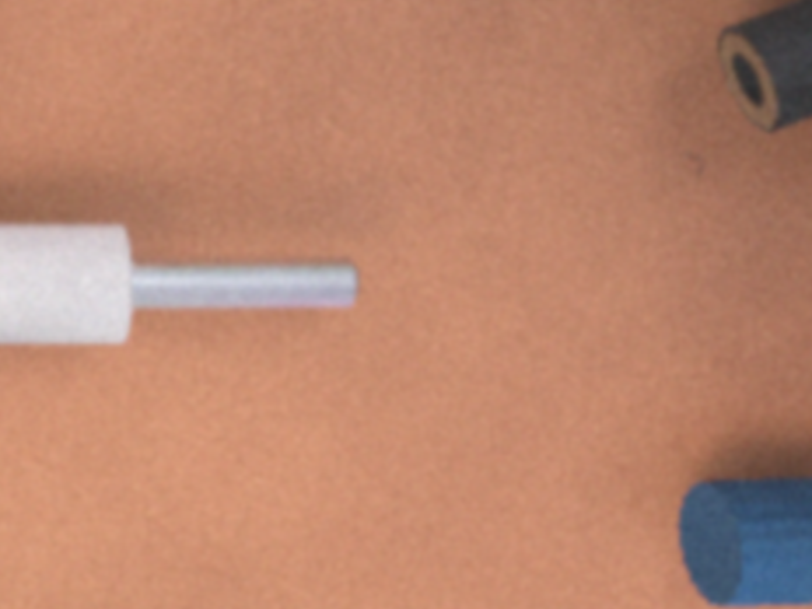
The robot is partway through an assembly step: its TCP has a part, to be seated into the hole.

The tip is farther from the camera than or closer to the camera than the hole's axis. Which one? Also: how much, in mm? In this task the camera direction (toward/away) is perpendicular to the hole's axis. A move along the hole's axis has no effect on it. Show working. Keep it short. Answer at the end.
Tip at (355, 282), hole at (748, 79)
Gap along the axis ≈ 29.9 mm
Pushed straight in, it lands at (749, 136)
Its miss has a component of 22.6 px farther from the camera
Scale that way ≈ 5.12 px/mm
Offset = 22.6 / 5.12 = 4.4 mm
Answer: Farther, 4.4 mm
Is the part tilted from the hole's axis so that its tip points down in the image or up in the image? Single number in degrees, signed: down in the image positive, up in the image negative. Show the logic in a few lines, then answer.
Tip at (355, 282)
20 mm back along its center line: (94, 283)
If it were straight, that would be at (109, 373)
The difference has a component of 88.2 px up in the image
At about 12.92 px/mm, that's 88.2 / 12.92 = 6.8 mm
Its rear end leans asin(6.8 / 20) = 20° that way, so its tip points down in the image
Answer: 20
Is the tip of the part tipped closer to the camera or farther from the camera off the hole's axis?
Farther
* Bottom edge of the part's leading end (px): (355, 300)
